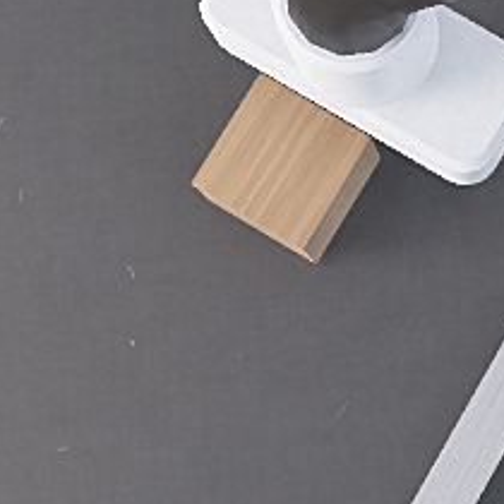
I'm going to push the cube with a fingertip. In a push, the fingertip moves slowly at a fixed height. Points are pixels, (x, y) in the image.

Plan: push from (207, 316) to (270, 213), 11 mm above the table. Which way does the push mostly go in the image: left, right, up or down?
up

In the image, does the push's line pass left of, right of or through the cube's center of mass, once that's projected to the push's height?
Through it

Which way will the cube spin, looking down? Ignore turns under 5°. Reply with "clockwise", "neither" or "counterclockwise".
neither
